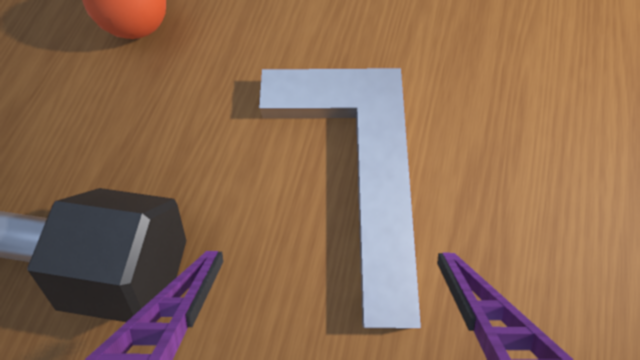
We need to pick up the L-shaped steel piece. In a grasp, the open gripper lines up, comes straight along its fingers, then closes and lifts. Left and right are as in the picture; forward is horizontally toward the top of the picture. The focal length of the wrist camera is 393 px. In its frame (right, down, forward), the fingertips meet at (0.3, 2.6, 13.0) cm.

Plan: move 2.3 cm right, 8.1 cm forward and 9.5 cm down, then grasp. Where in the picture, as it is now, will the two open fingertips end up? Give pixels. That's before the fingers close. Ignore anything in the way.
(308, 150) and (421, 150)

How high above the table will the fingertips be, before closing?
0.9 cm

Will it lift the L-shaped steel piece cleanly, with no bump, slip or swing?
Yes

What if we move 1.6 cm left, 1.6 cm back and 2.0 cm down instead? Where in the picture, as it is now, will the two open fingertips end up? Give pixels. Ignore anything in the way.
(190, 309) and (384, 311)

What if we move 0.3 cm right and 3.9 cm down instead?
(253, 270) and (420, 272)

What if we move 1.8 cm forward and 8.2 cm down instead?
(264, 247) and (394, 248)

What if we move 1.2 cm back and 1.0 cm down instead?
(227, 295) and (433, 297)

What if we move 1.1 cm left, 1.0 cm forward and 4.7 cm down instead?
(227, 251) and (384, 252)

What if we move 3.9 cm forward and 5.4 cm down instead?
(257, 195) and (400, 195)
